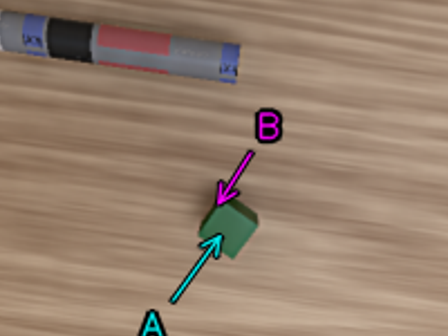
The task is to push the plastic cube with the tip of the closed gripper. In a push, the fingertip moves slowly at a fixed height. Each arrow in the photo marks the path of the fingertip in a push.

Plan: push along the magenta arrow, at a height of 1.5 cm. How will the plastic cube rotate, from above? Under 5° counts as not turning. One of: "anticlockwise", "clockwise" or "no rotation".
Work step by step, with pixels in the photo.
The push goes from (250, 152) to (219, 202).
In the photo, it goes mostly down.
The center of mass is at (228, 224).
The push's line passes left of the center of mass.
Pushing down, left of the center of mass, turns it counterclockwise.
Answer: anticlockwise
